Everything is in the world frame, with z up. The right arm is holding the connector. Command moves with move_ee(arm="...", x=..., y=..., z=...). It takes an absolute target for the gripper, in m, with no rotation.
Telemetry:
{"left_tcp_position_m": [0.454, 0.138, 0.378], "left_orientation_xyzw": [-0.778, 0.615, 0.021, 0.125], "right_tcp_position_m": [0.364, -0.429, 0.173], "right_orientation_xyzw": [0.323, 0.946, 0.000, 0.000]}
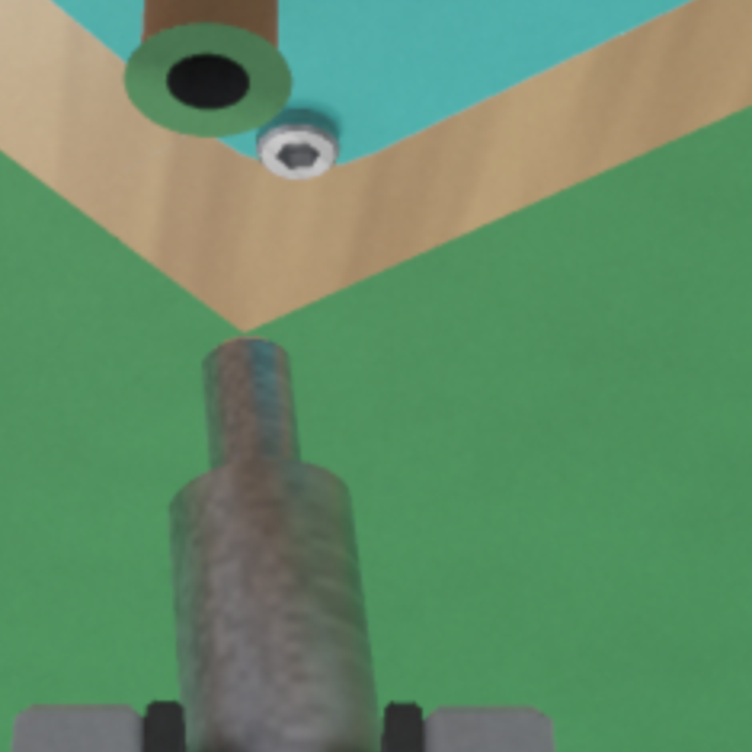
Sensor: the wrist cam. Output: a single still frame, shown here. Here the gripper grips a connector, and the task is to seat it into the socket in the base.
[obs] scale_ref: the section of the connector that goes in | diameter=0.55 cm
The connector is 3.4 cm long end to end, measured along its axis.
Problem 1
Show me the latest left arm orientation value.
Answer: [-0.778, 0.615, 0.021, 0.125]

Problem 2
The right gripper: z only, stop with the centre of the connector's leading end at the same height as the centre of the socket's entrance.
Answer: move_ee(arm="right", x=0.364, y=-0.429, z=0.150)
